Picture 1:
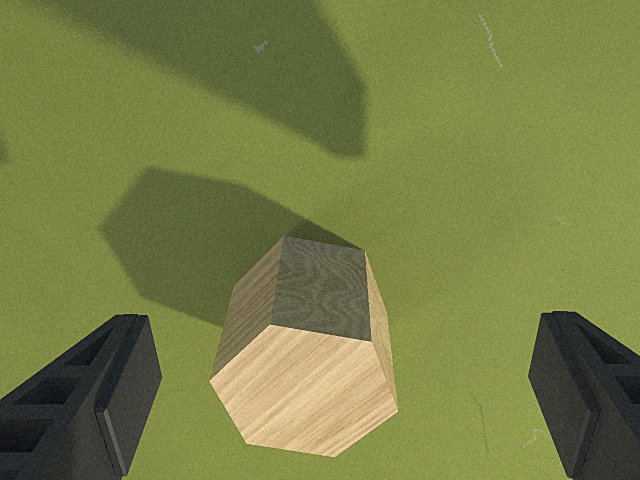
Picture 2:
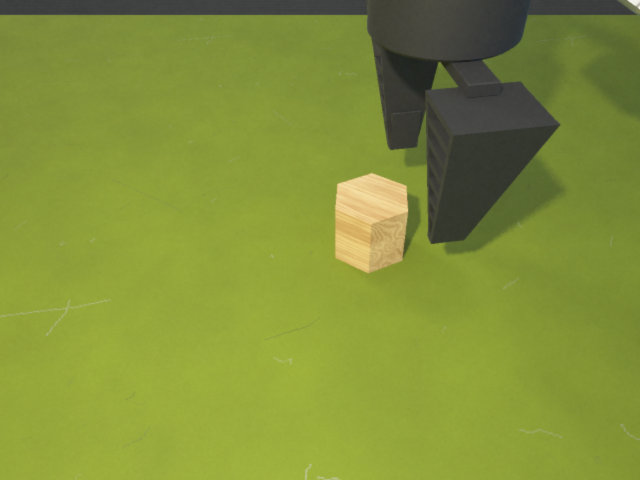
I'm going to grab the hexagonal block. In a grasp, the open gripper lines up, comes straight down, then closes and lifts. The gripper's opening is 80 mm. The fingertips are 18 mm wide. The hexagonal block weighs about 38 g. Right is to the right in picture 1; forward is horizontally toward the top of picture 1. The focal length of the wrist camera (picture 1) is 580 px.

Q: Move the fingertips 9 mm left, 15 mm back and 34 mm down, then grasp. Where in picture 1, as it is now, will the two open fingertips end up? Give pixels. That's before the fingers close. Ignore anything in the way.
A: (165, 303) and (454, 301)

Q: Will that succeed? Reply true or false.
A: true
